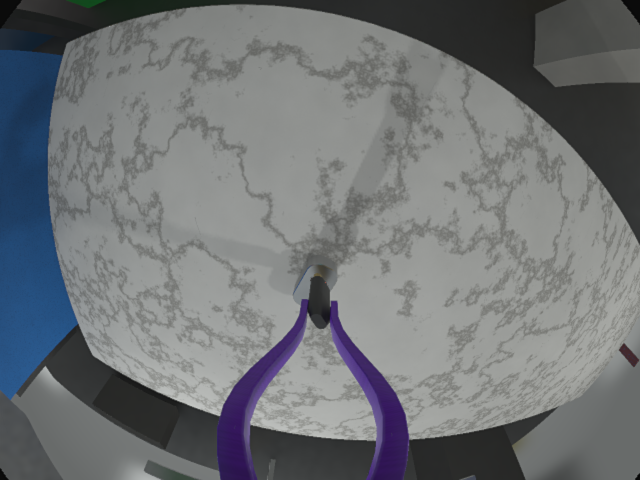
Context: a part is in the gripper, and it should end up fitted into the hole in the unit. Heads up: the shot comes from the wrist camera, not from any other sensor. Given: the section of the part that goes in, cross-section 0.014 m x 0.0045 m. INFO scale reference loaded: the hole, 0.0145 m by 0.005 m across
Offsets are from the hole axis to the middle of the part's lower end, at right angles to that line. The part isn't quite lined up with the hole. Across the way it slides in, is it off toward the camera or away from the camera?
toward

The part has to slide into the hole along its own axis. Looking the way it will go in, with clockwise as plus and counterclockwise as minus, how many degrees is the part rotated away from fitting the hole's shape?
+33.9°
